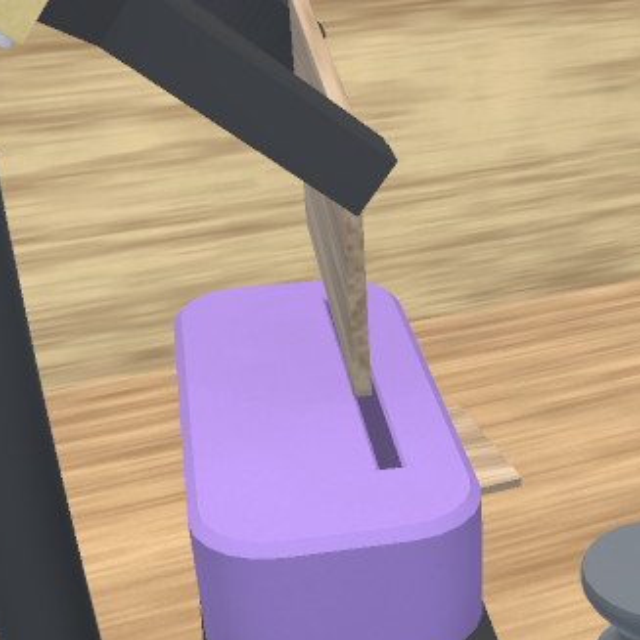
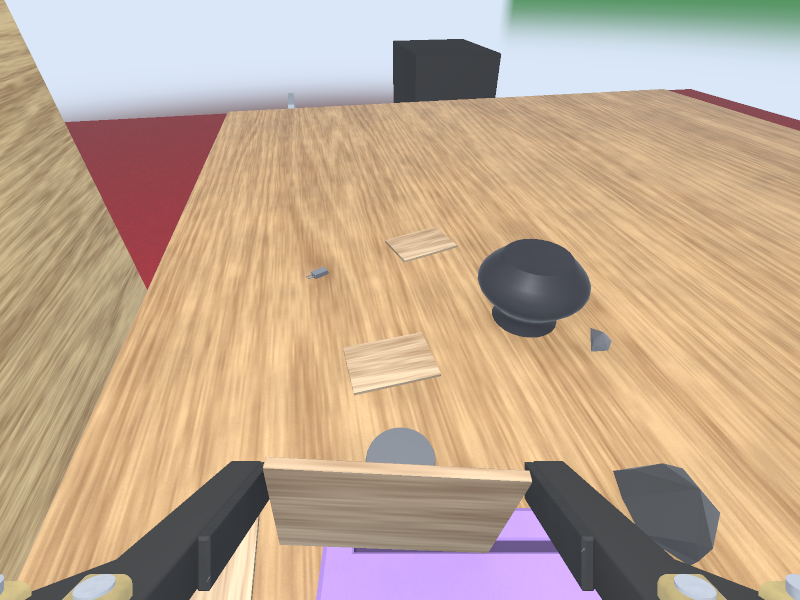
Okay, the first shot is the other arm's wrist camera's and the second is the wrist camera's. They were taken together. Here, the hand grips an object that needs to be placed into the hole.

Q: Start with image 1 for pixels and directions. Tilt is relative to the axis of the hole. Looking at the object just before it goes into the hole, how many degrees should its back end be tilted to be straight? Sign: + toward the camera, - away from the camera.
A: -6°
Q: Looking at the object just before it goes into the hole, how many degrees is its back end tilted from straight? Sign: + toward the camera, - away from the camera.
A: +6°
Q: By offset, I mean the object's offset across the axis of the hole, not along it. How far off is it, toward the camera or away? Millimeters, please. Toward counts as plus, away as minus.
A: -21.8 mm
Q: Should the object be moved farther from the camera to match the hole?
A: No
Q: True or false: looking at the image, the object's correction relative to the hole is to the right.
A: True
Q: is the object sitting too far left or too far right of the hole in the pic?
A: too far left
